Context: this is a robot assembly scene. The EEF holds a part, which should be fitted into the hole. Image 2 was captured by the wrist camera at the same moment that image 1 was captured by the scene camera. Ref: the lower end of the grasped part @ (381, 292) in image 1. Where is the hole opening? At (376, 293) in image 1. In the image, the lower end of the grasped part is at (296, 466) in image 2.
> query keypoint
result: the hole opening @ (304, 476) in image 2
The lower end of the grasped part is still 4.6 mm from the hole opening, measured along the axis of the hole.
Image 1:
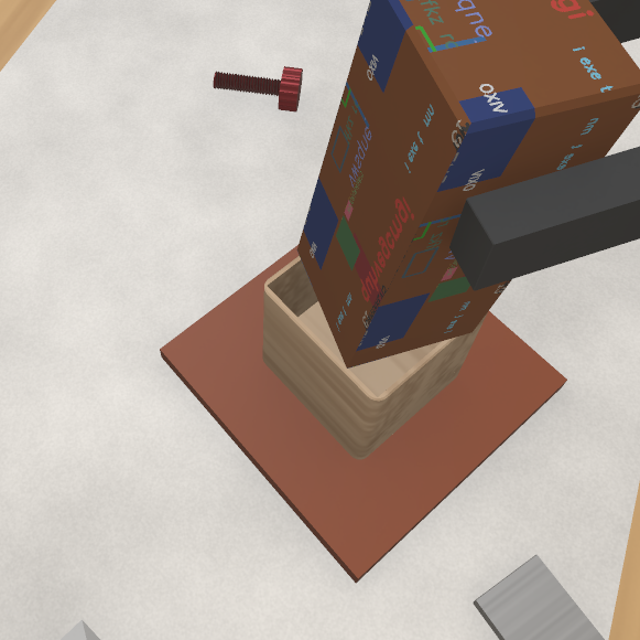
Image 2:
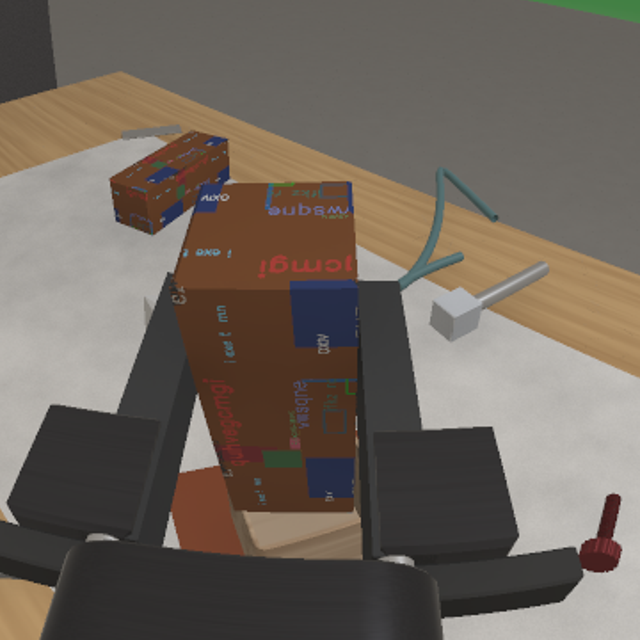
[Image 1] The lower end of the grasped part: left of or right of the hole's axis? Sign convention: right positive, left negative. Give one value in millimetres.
1
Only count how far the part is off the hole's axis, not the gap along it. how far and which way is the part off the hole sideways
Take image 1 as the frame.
1 mm right
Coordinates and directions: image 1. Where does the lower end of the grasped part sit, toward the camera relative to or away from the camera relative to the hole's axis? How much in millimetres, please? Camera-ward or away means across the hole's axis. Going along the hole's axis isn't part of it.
Toward, 2 mm
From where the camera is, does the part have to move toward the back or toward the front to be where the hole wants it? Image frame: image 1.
back
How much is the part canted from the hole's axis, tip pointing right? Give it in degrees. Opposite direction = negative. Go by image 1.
-6
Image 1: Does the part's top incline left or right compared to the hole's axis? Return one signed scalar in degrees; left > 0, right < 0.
-6
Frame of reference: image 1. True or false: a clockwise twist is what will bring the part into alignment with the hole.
False
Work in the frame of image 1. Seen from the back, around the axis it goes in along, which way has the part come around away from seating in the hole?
Clockwise
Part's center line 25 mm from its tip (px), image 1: (409, 236)
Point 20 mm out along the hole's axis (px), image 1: (387, 248)
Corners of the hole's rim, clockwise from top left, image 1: (266, 285), (376, 202), (489, 300), (377, 397)
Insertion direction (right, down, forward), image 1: [0.04, 0.56, 0.83]
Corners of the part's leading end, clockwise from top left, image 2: (248, 424), (347, 424), (349, 510), (239, 509)
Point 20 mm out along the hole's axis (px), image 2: (305, 435)
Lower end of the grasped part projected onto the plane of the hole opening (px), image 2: (296, 475)
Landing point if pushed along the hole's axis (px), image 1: (379, 301)
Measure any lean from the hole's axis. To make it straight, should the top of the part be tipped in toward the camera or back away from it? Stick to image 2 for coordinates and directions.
It should be tipped 5 degrees back away from the camera.
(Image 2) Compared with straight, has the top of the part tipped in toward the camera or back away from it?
It has tipped 5 degrees in toward the camera.
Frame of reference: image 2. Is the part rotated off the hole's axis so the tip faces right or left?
Right
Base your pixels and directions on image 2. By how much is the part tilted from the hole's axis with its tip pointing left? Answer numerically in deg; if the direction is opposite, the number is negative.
-3
